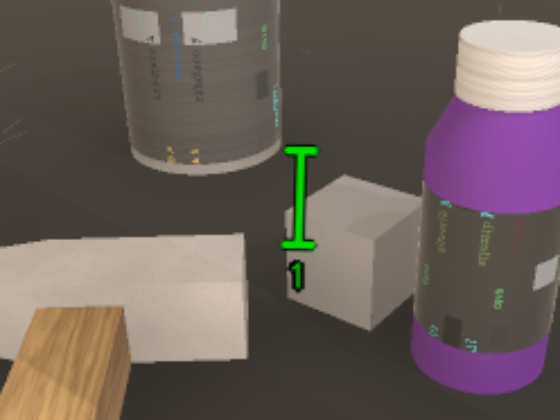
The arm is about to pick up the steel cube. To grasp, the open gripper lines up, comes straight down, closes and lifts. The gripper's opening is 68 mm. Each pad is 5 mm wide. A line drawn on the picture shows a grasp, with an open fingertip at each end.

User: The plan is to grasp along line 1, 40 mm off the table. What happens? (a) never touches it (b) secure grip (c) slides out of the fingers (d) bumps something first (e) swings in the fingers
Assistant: a
